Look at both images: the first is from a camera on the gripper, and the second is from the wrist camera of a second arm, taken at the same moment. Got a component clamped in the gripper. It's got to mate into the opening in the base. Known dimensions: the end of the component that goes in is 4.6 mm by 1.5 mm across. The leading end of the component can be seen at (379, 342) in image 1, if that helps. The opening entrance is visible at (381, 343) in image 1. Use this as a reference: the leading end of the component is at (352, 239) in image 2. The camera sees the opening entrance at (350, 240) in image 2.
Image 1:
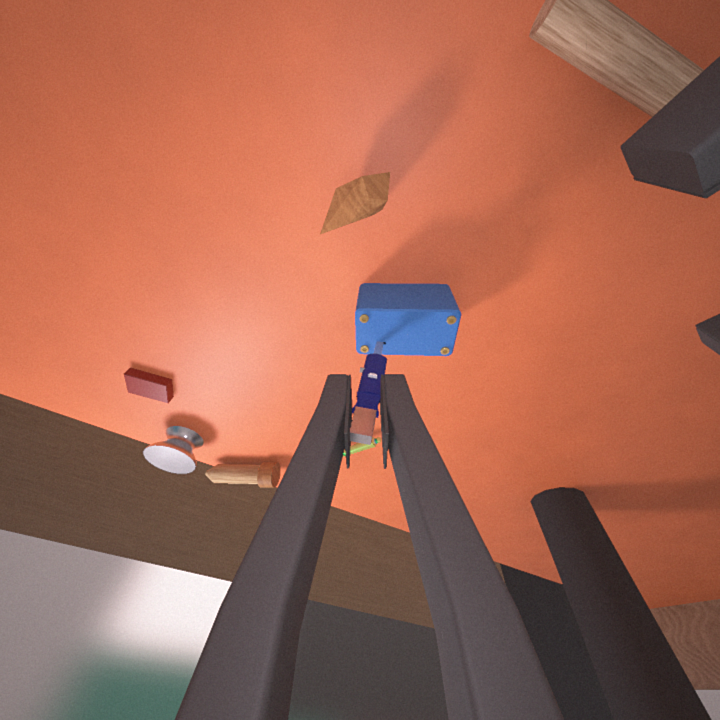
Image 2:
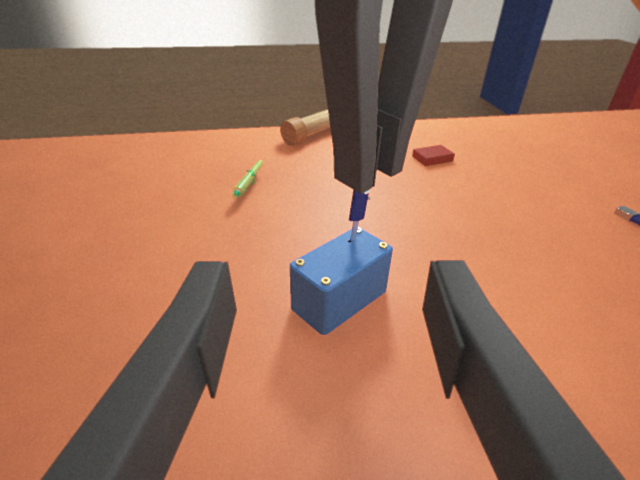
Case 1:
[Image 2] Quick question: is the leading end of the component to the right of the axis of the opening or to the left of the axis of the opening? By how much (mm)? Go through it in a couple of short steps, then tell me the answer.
Tip at (352, 239), opening at (350, 240)
Gap along the axis ≈ 0.4 mm
Pushed straight in, it lands at (352, 240)
Its miss has a component of 2.1 px right
Scale that way ≈ 1.6 px/mm
Offset = 2.1 / 1.6 = 1.3 mm
Final answer: Right, 1.3 mm

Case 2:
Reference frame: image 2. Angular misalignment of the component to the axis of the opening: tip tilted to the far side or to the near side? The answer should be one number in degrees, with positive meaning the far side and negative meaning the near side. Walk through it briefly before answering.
If it were straight, the component would be seen about 54° from end-on
It's seen about 58° from end-on
Its back end leans 58 - 54 = 4° to the far side, so its tip points to the near side
Final answer: -4
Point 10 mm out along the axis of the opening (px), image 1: (381, 353)
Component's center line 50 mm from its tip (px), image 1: (367, 402)
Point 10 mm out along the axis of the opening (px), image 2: (351, 227)
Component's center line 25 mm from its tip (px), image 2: (358, 204)
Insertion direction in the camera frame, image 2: [-0.02, 0.80, 0.60]
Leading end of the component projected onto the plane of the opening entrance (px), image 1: (379, 342)
